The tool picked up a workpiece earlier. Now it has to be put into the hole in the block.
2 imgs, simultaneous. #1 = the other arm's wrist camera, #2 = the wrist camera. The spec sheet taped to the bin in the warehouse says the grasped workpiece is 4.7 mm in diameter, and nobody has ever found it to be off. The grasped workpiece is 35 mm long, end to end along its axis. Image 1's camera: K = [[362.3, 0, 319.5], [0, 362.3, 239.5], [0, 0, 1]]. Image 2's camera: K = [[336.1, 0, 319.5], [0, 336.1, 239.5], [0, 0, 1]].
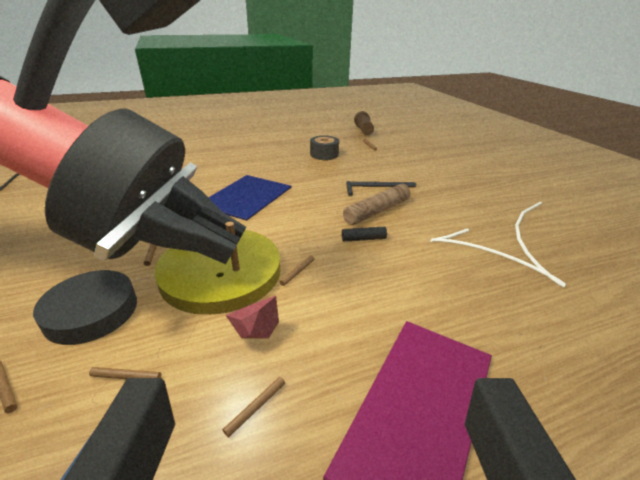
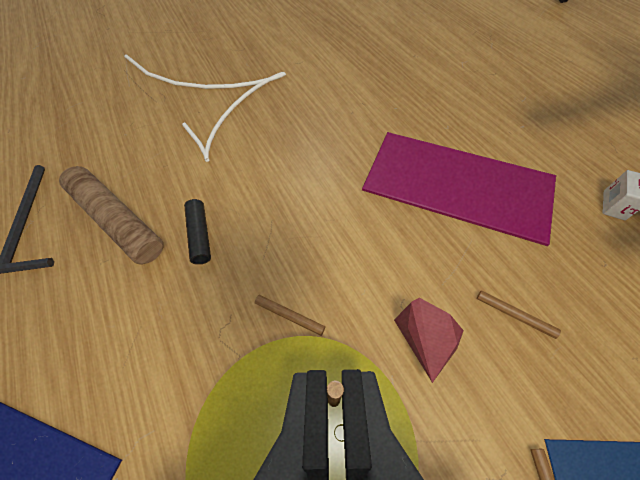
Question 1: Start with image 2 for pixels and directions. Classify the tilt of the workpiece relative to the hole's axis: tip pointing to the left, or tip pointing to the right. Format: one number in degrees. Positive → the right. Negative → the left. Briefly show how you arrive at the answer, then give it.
Tip at (333, 400)
30 mm back along its center line: (335, 391)
If it were straight, that would be at (334, 391)
The difference has a component of 1.1 px to the right
At about 3.35 px/mm, that's 1.1 / 3.35 = 0.3 mm
Its back end leans asin(0.3 / 30) = 1° that way, so its tip points to the left
Final answer: -1

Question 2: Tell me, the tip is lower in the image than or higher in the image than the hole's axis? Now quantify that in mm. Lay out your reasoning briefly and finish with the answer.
Tip at (333, 400), hole at (341, 432)
Gap along the axis ≈ 3.6 mm
Pushed straight in, it lands at (333, 401)
Its miss has a component of 31.8 px toward the top of the picture
Scale that way ≈ 3.0 px/mm
Offset = 31.8 / 3.0 = 10.6 mm
Final answer: 10.6 mm higher

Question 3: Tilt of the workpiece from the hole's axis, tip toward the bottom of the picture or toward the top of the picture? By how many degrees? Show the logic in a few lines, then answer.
Tip at (333, 400)
30 mm back along its center line: (335, 391)
If it were straight, that would be at (334, 391)
The difference has a component of 0.0 px toward the bottom of the picture
At about 3.66 px/mm, that's 0.0 / 3.66 = 0.0 mm
Its back end leans asin(0.0 / 30) = 0° that way
Final answer: 0 degrees
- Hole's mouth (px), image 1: (219, 274)
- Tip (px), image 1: (236, 269)
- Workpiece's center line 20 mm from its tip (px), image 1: (232, 244)
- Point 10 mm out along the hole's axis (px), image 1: (217, 262)
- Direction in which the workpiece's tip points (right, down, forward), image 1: [-0.02, 0.83, 0.56]
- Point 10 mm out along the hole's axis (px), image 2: (342, 432)
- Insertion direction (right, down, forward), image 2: [0.03, 0.50, 0.86]
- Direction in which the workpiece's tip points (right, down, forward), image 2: [0.02, 0.50, 0.86]
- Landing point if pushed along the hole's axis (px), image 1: (236, 273)
